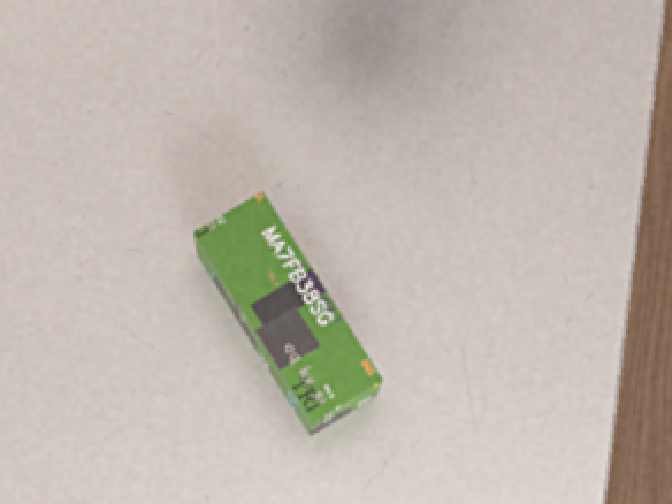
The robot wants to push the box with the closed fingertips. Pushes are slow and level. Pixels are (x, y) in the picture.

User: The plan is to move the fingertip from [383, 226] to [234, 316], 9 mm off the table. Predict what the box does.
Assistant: It slides, and turns counterclockwise by about 45° (seen from above).
